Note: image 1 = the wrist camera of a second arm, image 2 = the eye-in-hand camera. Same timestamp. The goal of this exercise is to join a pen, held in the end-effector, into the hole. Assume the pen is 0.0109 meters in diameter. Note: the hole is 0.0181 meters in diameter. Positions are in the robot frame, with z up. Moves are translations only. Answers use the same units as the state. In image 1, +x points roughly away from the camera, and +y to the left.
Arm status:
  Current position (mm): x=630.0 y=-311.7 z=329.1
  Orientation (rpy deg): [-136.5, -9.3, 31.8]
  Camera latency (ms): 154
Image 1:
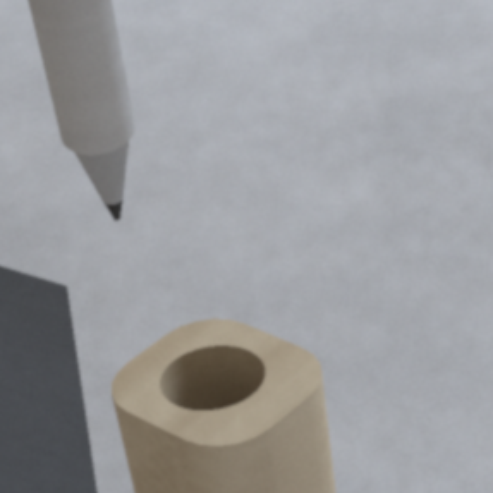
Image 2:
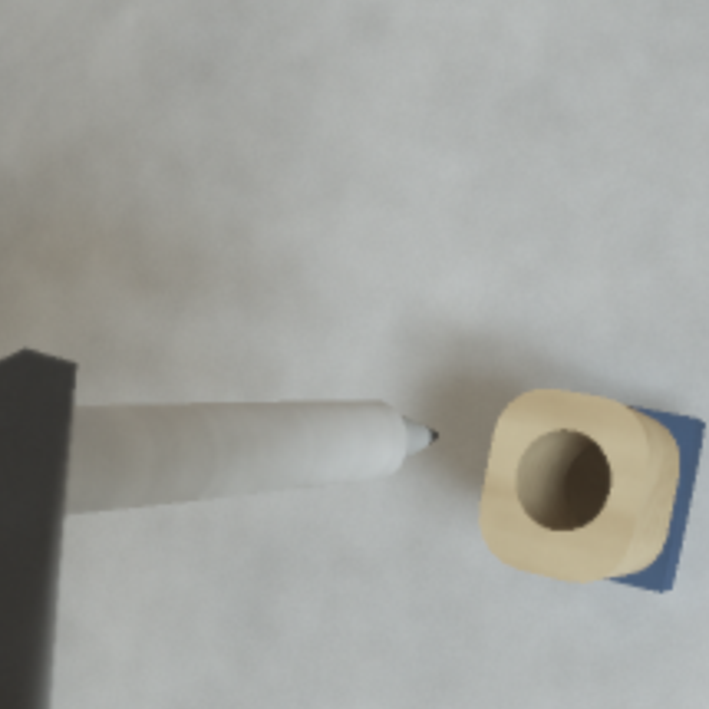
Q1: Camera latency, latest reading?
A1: 154 ms
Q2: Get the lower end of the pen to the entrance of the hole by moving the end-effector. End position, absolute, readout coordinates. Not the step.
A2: x=635.5 y=-321.1 z=293.5
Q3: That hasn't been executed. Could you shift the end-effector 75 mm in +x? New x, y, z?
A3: x=705.0 y=-311.7 z=329.1
